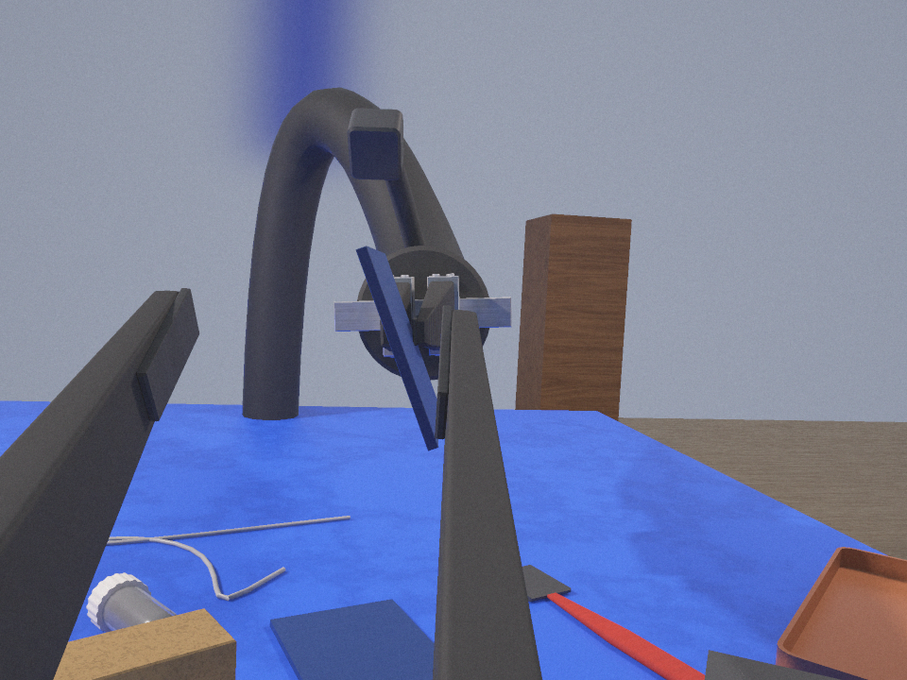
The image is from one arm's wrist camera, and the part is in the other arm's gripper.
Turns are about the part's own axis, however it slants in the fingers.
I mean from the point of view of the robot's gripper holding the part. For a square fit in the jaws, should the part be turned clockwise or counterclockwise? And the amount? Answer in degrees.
18 deg counterclockwise

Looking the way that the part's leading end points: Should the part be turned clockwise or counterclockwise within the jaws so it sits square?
Counterclockwise

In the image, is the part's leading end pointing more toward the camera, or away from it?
Toward

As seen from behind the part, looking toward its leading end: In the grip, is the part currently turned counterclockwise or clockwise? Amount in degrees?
18 deg clockwise
